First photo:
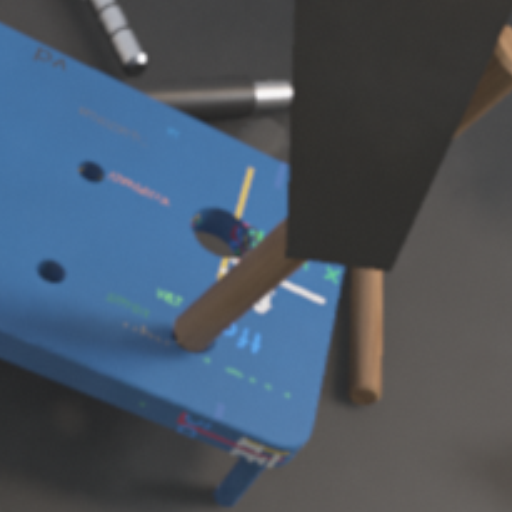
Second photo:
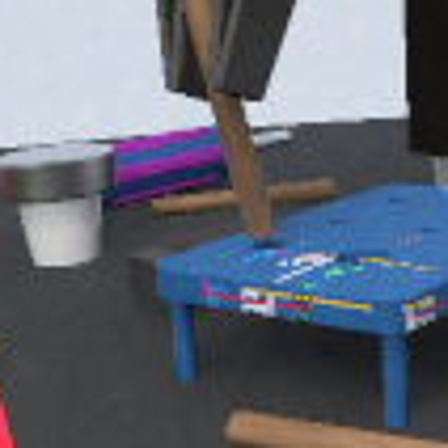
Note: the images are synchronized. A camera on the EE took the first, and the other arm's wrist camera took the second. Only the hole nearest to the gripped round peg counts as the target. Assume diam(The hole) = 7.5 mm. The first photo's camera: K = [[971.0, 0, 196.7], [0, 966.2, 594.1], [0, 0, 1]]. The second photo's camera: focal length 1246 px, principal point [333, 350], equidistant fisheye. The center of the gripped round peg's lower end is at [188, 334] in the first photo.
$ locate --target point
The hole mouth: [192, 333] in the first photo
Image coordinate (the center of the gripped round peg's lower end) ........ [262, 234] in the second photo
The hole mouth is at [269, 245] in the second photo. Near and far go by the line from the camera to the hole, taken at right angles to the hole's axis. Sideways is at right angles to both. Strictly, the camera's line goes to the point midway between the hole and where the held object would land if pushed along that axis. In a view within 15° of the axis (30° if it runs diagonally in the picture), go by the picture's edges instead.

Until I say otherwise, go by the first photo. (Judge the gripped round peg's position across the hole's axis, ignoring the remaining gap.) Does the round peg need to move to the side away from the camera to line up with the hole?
Yes
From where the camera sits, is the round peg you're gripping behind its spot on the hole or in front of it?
In front
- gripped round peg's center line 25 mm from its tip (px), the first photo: [277, 256]
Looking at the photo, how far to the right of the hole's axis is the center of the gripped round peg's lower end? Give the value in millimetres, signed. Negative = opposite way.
-0.6
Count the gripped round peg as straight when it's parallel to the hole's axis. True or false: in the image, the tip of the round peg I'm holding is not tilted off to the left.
False
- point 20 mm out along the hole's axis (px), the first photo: [236, 257]
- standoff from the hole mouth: 2.3 mm
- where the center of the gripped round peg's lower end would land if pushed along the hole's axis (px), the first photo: [184, 342]
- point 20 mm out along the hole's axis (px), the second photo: [262, 161]
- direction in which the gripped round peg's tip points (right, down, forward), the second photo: [0.22, 0.85, 0.48]
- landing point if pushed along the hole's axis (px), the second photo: [263, 243]
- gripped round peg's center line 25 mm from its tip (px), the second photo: [235, 136]
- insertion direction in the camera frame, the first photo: [-0.35, 0.39, 0.85]
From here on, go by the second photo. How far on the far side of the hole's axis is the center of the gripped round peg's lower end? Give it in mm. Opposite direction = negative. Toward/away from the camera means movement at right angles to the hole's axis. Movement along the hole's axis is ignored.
2.6
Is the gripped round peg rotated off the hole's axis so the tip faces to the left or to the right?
right
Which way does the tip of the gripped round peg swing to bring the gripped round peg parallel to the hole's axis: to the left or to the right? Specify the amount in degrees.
10° left
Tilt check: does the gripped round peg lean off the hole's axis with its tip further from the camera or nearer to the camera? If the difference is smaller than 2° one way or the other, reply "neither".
further
